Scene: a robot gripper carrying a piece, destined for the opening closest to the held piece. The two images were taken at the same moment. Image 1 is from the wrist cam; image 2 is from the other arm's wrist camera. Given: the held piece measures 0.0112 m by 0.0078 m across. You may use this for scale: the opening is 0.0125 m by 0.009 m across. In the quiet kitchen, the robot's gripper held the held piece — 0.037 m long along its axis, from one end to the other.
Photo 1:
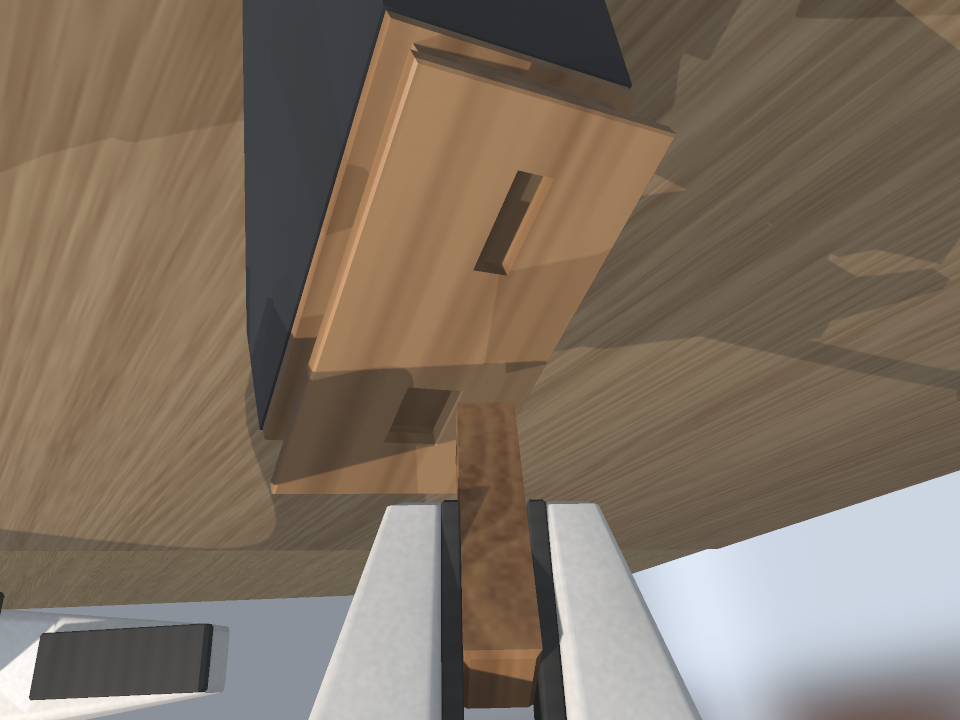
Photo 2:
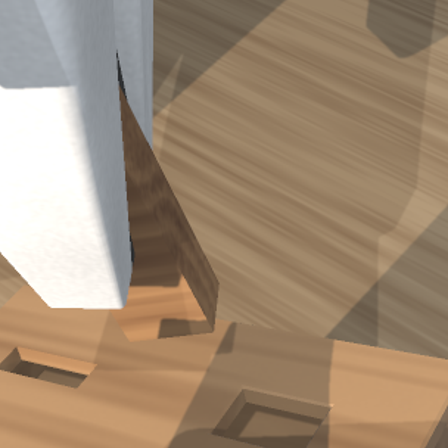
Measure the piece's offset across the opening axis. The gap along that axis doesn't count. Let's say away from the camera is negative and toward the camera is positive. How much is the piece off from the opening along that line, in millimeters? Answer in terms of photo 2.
-8.5 mm
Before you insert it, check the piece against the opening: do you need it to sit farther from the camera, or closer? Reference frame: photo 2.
Closer
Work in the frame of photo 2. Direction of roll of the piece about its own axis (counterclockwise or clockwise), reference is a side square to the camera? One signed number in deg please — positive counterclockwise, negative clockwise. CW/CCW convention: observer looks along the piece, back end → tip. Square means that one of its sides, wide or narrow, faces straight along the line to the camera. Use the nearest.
-29.4
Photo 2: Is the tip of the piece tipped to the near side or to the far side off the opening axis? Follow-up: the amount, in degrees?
13.1° to the far side
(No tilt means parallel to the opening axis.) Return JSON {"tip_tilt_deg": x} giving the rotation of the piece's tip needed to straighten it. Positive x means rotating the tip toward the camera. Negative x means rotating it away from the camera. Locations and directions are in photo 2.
{"tip_tilt_deg": 13.1}
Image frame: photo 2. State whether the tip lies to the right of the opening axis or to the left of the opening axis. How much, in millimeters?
8.1 mm left
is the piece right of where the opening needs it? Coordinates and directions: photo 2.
no
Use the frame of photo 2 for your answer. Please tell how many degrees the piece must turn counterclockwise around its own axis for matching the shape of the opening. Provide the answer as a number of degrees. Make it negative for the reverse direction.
-19.6
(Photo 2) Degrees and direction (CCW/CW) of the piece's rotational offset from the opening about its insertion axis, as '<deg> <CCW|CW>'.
19.6 CCW
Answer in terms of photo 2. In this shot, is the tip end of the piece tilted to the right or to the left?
It's tilted to the right.
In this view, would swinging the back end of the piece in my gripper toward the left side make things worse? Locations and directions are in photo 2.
Yes
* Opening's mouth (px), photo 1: (422, 418)
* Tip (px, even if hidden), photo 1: (483, 428)
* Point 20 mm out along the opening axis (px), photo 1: (457, 520)
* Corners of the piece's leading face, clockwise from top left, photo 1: (461, 402), (508, 402), (504, 453), (459, 453)
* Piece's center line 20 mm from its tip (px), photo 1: (491, 545)
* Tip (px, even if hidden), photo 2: (176, 315)
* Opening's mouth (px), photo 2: (269, 419)
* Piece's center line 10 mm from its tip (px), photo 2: (148, 266)
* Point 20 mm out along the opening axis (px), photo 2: (239, 293)
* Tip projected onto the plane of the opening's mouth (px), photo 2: (197, 392)
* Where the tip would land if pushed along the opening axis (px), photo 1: (457, 366)
